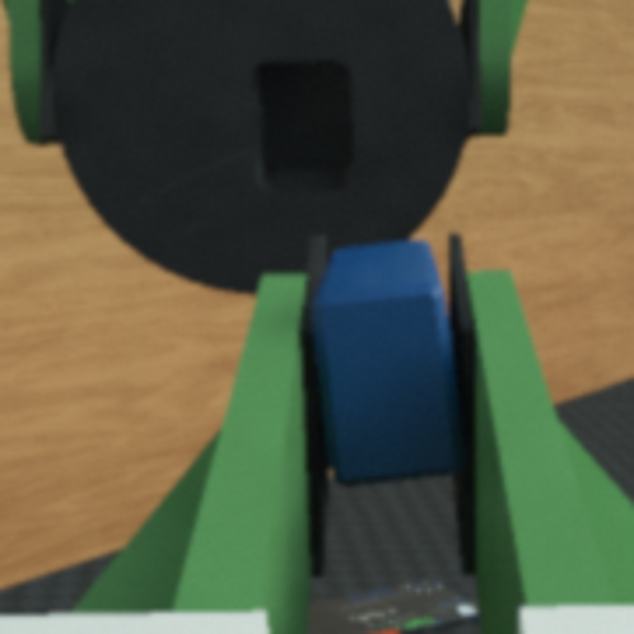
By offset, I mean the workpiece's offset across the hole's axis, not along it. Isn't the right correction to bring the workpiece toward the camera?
Yes

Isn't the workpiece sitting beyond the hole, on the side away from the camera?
Yes

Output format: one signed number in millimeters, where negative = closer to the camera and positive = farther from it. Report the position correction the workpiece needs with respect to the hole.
-9

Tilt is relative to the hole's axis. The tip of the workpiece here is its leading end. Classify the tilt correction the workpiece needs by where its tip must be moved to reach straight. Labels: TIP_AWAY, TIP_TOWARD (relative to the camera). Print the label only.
TIP_TOWARD

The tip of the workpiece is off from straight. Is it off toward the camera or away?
away

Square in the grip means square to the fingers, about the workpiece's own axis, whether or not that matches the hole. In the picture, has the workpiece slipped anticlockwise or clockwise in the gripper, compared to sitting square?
anticlockwise

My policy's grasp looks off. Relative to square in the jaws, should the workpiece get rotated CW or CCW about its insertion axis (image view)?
CW

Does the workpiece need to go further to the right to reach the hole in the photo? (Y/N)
N

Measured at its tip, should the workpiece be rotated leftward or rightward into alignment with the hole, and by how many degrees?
Leftward, 2°

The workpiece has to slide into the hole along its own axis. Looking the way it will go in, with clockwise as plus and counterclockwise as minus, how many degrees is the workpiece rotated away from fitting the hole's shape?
-6°

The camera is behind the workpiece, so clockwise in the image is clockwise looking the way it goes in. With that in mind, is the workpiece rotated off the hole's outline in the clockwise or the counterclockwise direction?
It's rotated off in the counterclockwise direction.

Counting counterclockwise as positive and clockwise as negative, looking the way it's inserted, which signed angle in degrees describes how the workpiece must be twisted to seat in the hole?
-6°
